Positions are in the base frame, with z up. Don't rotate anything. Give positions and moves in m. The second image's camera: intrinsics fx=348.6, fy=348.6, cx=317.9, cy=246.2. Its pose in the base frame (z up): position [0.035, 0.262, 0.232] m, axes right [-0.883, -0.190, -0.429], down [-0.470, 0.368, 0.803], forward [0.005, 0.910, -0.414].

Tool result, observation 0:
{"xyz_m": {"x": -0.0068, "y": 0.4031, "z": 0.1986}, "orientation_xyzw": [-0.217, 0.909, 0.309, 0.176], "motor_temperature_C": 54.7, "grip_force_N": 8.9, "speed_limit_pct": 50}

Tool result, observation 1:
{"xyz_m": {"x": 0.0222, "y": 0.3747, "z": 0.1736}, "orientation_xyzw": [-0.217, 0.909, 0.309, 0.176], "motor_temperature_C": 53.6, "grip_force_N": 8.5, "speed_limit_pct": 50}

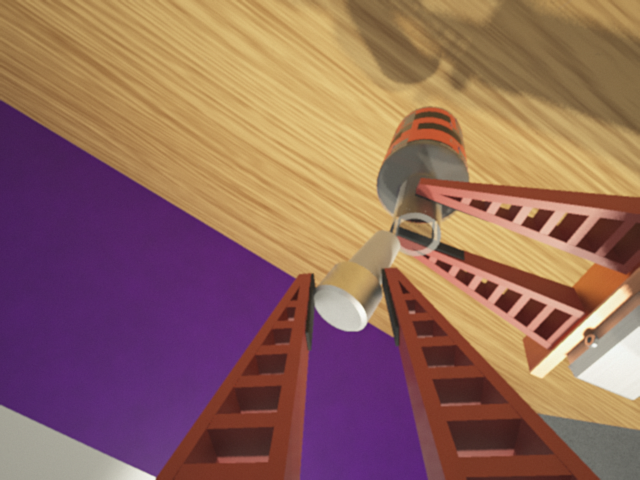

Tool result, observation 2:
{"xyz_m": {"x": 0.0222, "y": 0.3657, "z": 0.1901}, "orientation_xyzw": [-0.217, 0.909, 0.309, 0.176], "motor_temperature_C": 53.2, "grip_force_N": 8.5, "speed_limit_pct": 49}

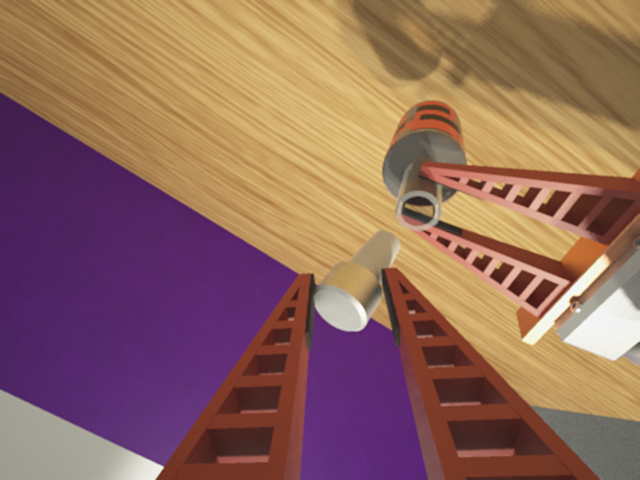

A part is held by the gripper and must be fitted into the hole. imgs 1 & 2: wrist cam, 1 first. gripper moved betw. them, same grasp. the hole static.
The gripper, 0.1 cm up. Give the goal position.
{"x": 0.0222, "y": 0.3657, "z": 0.1911}
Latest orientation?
[-0.217, 0.909, 0.309, 0.176]
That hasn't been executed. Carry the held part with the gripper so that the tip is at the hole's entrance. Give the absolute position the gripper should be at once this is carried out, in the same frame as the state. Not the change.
{"x": 0.0145, "y": 0.3717, "z": 0.1671}
